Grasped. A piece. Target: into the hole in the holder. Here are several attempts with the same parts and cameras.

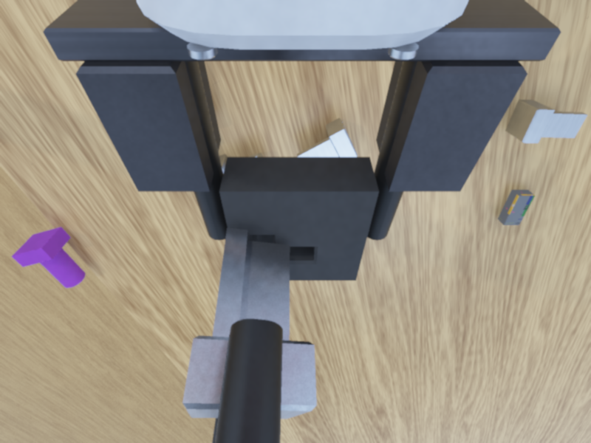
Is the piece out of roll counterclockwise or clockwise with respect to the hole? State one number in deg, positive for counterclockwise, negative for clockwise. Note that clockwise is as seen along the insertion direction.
-12
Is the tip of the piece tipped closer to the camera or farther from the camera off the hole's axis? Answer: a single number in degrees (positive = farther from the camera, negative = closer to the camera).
-8
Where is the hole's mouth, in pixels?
(284, 255)
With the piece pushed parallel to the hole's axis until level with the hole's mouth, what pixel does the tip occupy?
(257, 243)
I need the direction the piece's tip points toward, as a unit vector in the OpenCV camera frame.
[0.00, -0.83, 0.56]

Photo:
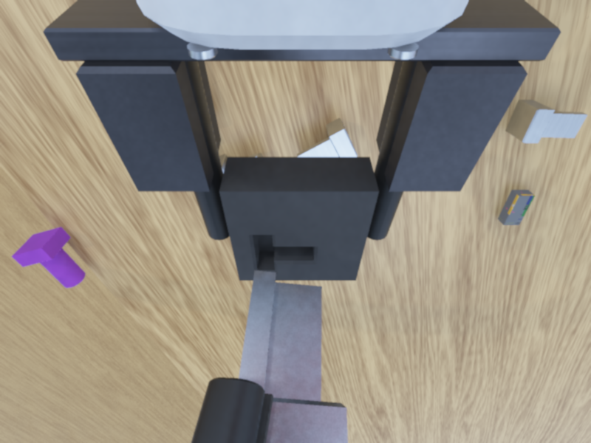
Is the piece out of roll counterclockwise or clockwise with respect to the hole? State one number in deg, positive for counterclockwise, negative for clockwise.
-5
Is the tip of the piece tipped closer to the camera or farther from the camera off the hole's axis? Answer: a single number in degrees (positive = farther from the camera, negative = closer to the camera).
-5
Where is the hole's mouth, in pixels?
(284, 255)
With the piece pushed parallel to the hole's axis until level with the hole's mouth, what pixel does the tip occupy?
(288, 252)
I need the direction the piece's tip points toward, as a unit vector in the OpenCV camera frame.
[0.06, -0.80, 0.60]

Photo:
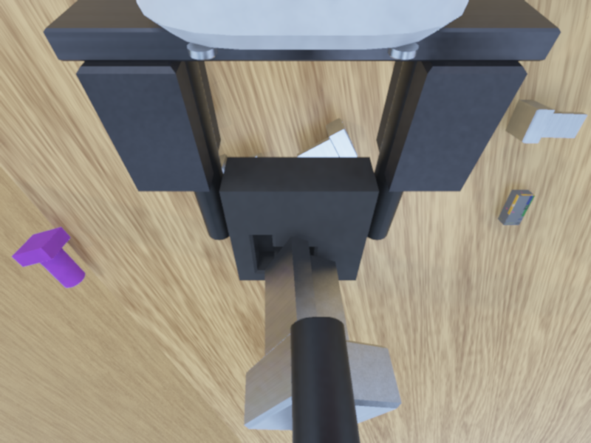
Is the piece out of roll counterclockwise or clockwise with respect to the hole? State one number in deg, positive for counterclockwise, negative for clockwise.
-27
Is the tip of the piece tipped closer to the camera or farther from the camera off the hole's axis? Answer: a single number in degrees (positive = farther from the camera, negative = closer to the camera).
0
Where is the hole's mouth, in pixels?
(284, 255)
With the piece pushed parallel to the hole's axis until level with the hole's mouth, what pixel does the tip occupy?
(303, 255)
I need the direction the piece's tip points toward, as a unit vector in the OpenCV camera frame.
[-0.06, -0.74, 0.67]

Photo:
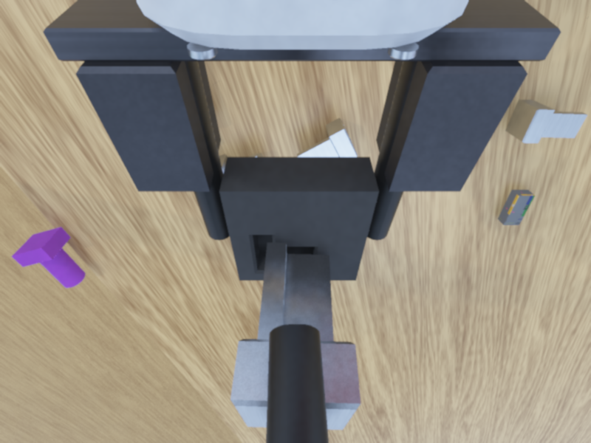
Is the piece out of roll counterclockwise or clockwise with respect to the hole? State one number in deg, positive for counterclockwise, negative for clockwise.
0
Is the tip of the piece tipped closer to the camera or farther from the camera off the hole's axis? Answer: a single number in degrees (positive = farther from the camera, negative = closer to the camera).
-2
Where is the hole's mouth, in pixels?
(284, 255)
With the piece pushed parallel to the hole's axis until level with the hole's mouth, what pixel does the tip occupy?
(298, 256)
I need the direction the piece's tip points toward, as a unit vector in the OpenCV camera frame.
[0.03, -0.76, 0.65]

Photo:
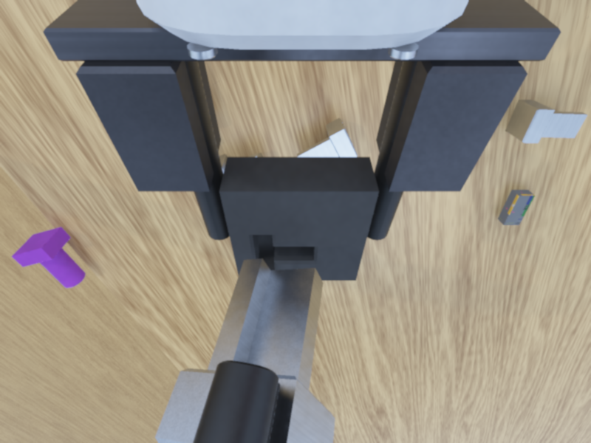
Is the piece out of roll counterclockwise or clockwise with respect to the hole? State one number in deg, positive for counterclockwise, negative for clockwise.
20
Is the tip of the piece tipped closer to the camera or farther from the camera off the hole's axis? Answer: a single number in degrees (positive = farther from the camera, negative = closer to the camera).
-2
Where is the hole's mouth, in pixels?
(284, 255)
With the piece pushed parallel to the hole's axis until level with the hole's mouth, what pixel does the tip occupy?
(288, 244)
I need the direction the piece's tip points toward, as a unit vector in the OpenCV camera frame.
[0.17, -0.74, 0.65]

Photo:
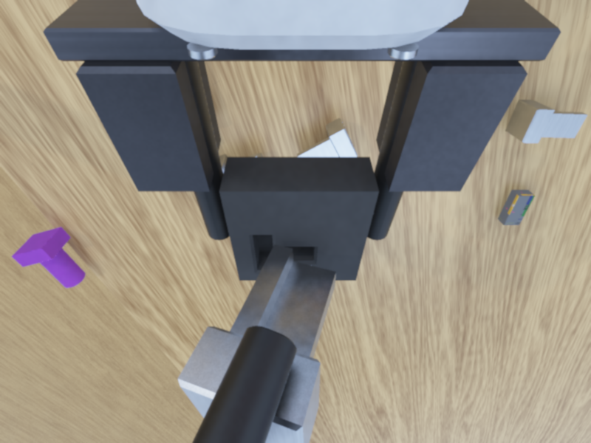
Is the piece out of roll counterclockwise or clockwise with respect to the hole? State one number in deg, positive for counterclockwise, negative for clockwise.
3
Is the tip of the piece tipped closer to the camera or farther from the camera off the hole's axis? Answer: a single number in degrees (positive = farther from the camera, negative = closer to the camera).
3
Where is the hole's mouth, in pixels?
(284, 255)
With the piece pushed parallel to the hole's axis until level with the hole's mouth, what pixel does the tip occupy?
(304, 254)
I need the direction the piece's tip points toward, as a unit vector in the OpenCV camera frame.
[0.33, -0.66, 0.67]

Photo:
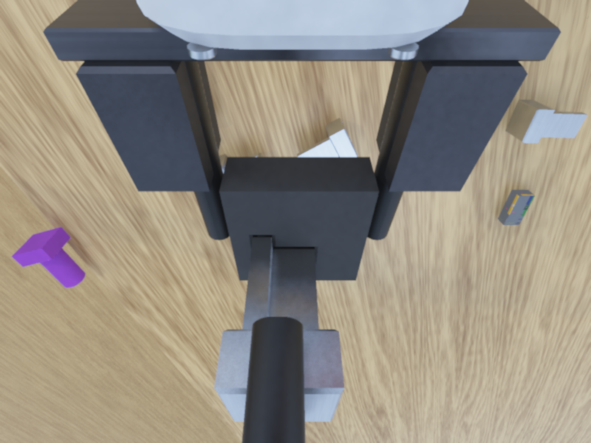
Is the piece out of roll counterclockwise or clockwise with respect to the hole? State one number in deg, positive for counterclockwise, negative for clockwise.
0
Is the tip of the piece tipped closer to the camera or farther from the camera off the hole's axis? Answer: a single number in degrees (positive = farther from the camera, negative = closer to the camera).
0
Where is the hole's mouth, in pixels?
(284, 255)
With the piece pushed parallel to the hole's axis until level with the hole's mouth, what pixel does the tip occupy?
(284, 255)
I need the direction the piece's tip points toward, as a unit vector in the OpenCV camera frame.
[0.00, -0.74, 0.68]

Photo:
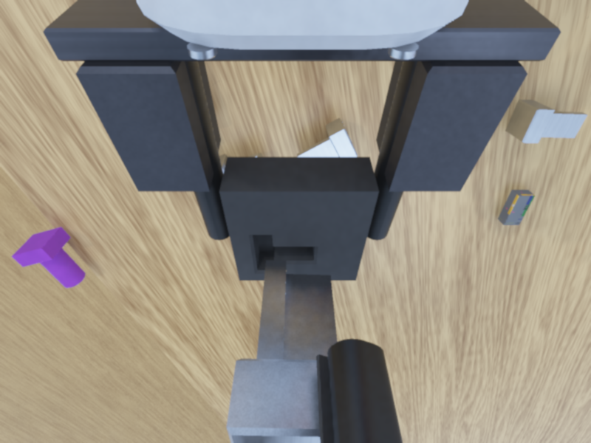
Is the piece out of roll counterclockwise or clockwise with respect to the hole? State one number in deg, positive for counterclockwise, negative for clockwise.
-2
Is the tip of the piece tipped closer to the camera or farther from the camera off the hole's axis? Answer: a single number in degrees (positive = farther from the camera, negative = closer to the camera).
7
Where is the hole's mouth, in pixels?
(284, 255)
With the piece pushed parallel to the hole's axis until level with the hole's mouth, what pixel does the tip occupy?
(297, 255)
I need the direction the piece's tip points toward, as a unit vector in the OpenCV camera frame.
[0.01, -0.65, 0.76]
